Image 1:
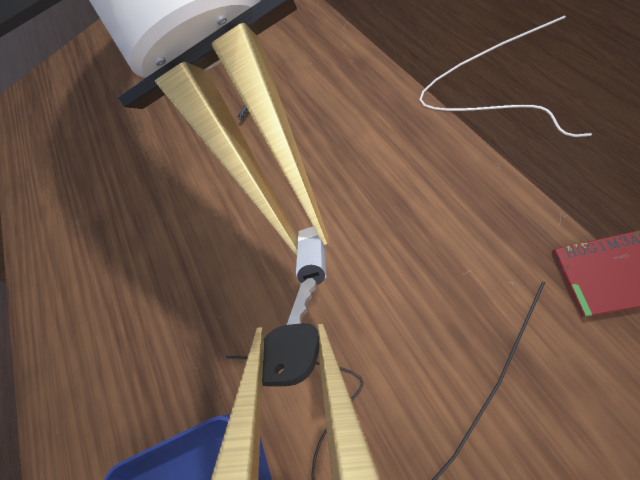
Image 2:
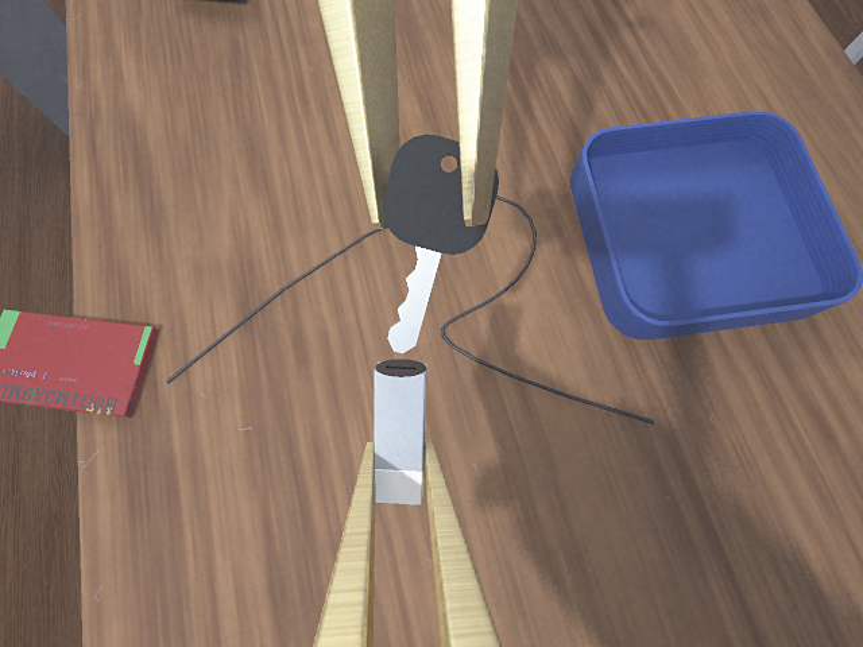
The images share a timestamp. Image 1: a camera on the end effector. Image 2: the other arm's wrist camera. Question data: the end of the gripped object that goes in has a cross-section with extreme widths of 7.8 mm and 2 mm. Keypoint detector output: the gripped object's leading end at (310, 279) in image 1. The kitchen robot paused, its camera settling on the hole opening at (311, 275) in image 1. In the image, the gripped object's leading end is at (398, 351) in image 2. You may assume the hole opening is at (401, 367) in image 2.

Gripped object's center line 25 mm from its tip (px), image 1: (297, 320)
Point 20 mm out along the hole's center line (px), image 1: (311, 304)
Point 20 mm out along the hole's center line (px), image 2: (402, 295)
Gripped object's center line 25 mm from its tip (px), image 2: (423, 260)
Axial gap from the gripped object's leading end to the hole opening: 5.3 mm
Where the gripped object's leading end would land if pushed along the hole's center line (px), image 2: (398, 369)
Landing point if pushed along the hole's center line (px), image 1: (310, 272)
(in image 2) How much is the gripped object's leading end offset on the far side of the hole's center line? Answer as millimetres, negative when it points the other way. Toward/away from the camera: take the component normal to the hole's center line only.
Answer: -1.7
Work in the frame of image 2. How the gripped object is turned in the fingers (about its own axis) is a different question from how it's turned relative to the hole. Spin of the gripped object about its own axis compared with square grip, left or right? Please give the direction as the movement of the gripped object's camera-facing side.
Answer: Right
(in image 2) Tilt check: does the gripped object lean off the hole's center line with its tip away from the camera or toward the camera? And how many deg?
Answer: Away, 2°
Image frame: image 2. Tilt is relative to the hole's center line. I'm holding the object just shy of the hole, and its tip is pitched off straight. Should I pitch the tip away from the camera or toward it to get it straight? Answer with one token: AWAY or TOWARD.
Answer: TOWARD
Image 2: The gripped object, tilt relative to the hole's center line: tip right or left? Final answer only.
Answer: Left
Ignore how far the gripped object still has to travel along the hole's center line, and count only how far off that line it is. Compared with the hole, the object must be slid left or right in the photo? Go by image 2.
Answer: Right
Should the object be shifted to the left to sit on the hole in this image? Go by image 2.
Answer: No
